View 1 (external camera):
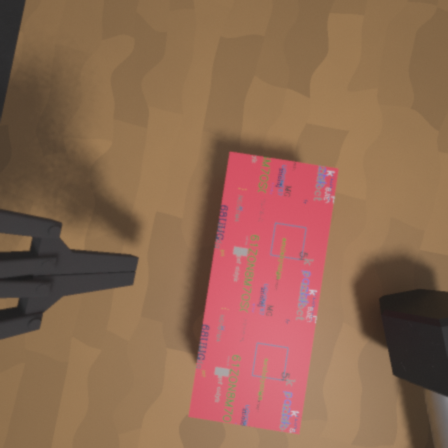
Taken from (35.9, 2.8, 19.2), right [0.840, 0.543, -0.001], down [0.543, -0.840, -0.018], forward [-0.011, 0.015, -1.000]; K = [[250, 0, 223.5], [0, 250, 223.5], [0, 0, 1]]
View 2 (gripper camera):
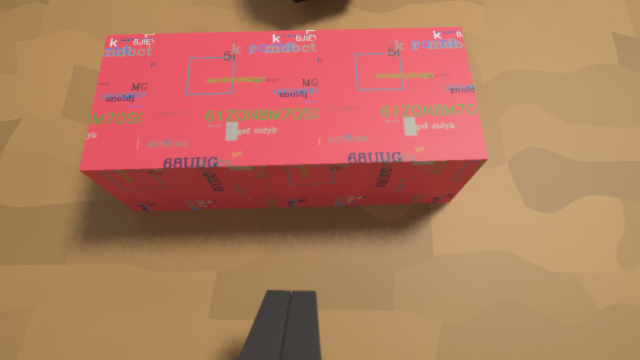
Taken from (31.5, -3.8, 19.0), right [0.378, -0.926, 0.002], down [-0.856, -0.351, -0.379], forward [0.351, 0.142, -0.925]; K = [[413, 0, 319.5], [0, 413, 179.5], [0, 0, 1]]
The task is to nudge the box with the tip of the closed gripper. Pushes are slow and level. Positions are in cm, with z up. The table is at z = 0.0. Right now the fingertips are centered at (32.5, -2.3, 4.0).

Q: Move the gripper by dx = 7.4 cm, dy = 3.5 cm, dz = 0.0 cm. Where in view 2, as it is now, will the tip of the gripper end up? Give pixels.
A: (285, 103)

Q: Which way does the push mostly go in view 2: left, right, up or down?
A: up

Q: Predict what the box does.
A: It slides along with almost no turn.

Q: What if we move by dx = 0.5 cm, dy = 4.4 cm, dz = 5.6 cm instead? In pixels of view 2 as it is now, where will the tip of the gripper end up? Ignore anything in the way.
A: (119, 189)
